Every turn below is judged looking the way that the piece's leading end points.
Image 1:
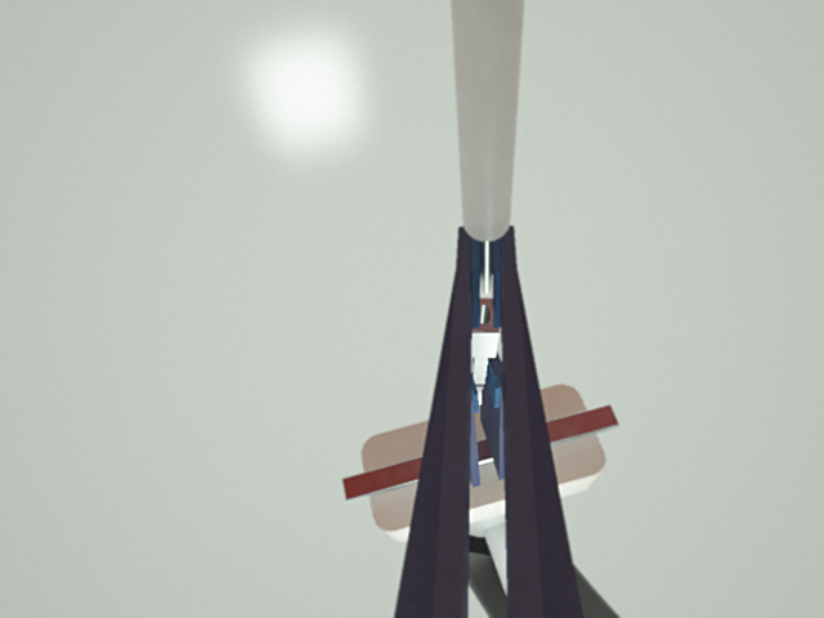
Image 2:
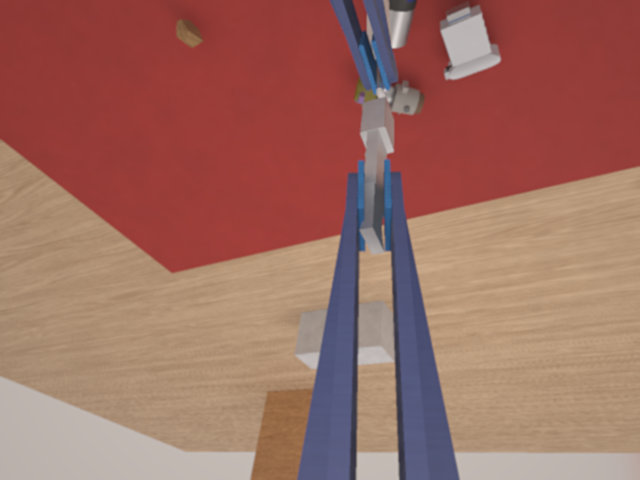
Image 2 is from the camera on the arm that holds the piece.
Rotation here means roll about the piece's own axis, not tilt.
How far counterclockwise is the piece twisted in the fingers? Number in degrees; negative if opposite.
16.4
